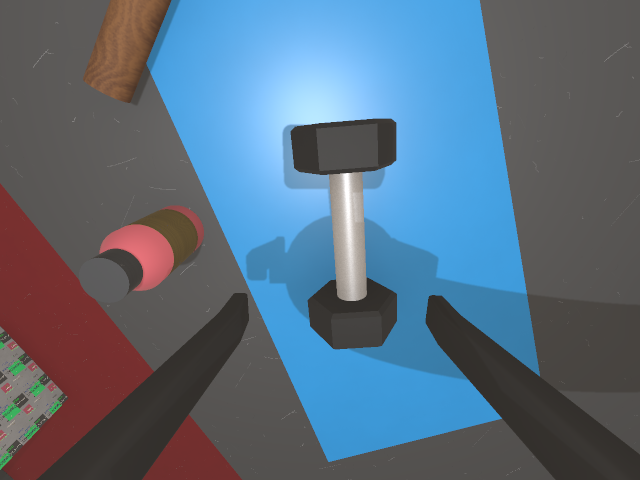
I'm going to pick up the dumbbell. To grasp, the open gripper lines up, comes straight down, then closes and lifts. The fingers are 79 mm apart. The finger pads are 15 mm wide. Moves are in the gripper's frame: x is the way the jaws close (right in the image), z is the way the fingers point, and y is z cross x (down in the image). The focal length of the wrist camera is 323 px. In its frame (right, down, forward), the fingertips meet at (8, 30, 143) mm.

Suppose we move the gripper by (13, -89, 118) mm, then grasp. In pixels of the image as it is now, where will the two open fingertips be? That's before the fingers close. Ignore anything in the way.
(295, 110) and (407, 111)

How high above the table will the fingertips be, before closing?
22 mm

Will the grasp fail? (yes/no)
yes
